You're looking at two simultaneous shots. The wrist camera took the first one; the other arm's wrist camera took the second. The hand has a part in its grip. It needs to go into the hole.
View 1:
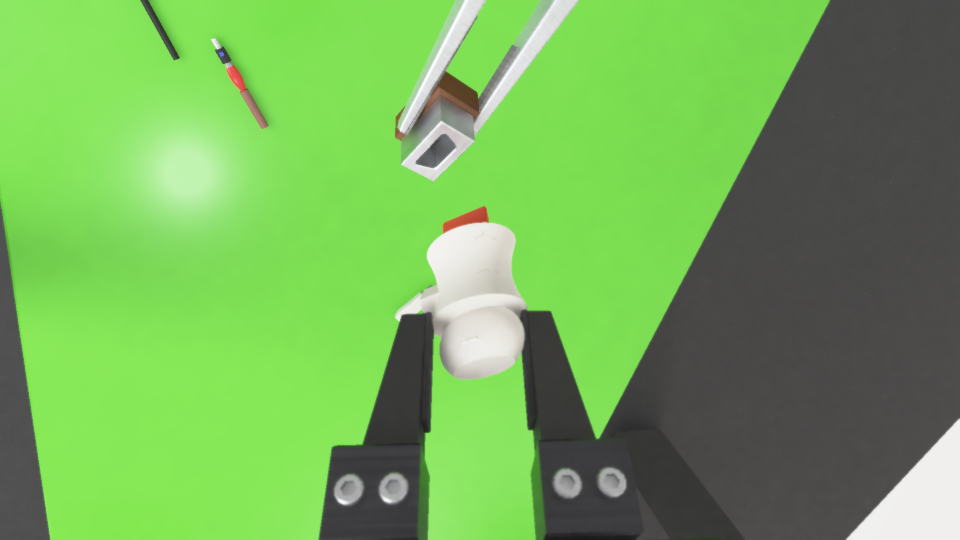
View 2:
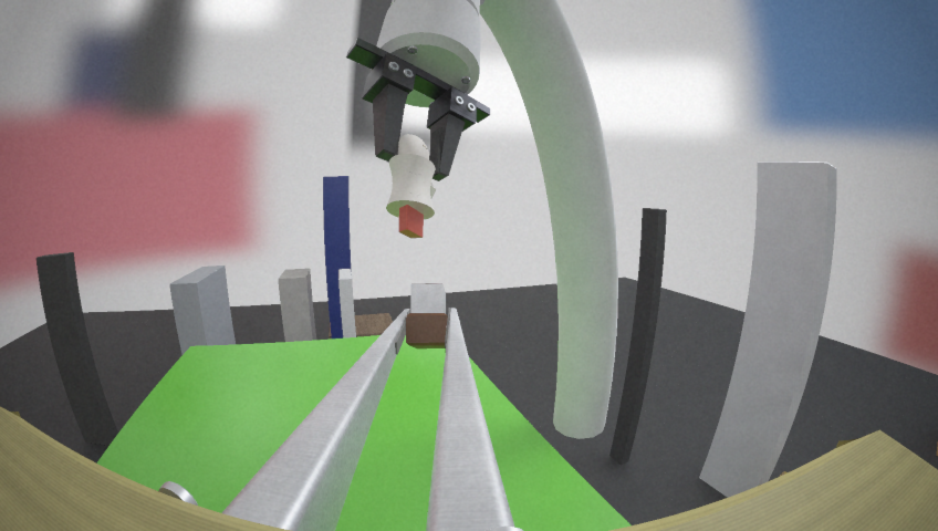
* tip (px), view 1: (467,219)
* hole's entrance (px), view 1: (437,154)
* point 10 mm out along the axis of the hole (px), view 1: (437,178)
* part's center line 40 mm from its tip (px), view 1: (481,345)
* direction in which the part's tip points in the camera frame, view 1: [-0.09, -0.80, 0.60]
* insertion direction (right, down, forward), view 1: [-0.06, -0.82, 0.57]
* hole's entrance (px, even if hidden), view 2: (429,288)
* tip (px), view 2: (410,234)
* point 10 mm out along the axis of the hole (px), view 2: (429,265)
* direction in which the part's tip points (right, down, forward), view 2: [0.02, 0.97, -0.23]
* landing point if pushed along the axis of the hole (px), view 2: (408,287)
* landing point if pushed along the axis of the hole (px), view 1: (463,161)
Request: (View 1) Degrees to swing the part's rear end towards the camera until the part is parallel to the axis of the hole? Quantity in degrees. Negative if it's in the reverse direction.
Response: -2
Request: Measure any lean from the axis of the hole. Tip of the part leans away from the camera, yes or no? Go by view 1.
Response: Yes
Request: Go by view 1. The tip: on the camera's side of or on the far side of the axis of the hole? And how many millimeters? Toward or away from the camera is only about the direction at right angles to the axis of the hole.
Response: far side, 3.5 mm
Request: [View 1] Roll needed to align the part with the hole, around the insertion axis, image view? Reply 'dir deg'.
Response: ccw 24
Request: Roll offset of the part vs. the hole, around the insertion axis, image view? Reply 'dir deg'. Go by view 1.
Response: cw 24
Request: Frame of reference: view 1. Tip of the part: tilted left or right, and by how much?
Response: Left by 2°
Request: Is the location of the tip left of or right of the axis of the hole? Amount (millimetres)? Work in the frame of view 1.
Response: right, 7.9 mm
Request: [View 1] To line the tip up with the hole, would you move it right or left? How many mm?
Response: left, 7.9 mm
